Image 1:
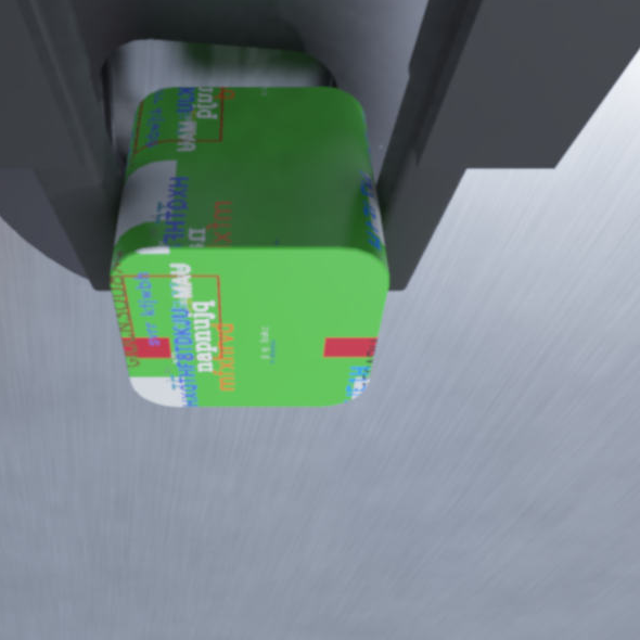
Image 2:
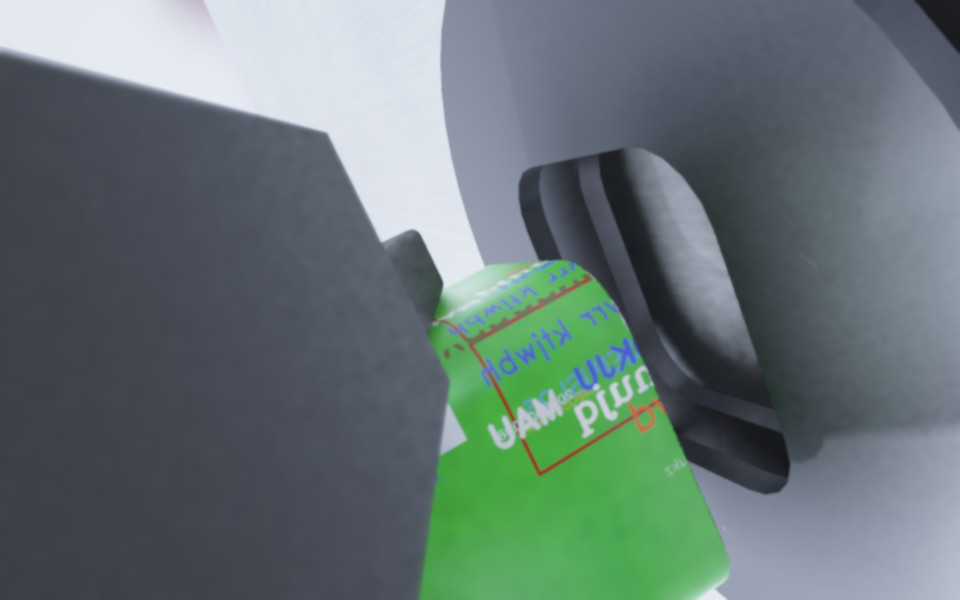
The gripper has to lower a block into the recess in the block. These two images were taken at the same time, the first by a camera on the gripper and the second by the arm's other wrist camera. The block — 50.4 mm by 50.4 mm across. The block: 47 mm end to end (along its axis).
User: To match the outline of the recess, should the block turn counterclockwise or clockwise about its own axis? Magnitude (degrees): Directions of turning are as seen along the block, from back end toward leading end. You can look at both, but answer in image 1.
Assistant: clockwise, 4 deg

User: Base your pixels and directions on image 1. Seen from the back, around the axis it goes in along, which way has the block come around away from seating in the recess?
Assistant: Counterclockwise

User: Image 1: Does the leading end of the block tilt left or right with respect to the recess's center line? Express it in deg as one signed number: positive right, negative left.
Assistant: -1

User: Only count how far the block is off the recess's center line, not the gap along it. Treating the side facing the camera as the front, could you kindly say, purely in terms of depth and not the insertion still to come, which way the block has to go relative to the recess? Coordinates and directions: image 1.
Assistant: Toward the back

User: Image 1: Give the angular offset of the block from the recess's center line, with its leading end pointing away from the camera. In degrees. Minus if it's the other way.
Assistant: -1
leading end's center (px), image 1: (249, 178)
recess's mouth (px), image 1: (216, 147)
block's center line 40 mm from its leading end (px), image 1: (249, 310)
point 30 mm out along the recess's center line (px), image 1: (210, 231)
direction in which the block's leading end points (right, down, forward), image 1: [0.00, -0.78, 0.63]
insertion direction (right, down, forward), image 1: [0.02, -0.76, 0.65]
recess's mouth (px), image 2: (632, 317)
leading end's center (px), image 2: (588, 404)
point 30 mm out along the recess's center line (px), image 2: (476, 405)
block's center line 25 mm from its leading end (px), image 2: (452, 486)
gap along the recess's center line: 14 mm
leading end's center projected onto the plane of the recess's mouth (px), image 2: (657, 363)
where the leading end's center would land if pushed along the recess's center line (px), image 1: (250, 141)
